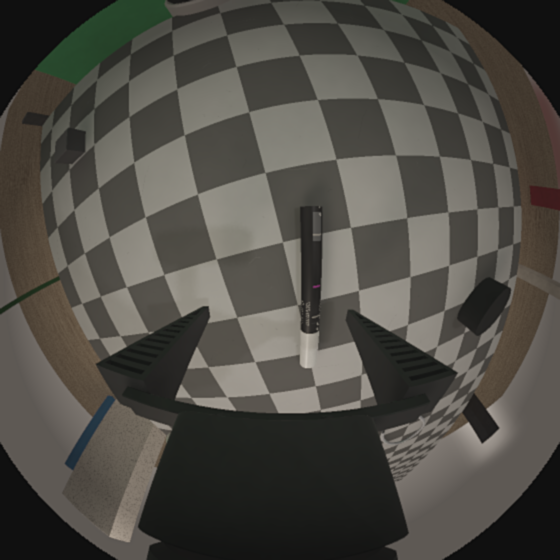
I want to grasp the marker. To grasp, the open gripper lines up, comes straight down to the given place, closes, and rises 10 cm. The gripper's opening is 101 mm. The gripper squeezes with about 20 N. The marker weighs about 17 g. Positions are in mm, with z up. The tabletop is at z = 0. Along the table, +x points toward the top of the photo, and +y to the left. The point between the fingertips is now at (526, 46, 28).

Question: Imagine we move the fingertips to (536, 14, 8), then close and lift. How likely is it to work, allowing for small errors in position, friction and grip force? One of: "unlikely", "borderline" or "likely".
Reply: likely
